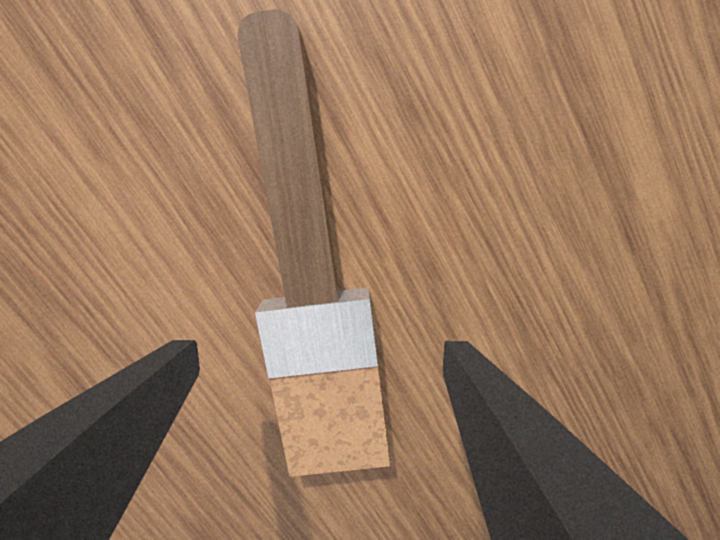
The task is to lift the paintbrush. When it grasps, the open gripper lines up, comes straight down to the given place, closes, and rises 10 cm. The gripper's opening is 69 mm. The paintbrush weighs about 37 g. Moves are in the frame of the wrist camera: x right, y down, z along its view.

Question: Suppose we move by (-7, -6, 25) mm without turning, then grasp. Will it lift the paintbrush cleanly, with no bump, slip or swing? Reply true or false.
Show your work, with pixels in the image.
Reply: Open fingertips: (205, 323) and (408, 323)
Their height above the table: 17 mm
Way in: clear.
Between the pads: nothing. They close 4 mm short of it.
Answer: false

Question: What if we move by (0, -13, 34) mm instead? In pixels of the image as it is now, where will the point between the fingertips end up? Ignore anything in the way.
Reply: (329, 300)

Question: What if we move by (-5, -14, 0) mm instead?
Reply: (304, 304)

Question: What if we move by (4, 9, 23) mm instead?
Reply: (338, 368)

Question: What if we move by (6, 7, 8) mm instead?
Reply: (343, 374)

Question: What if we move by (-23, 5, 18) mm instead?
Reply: (254, 360)

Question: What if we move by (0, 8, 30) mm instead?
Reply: (329, 359)
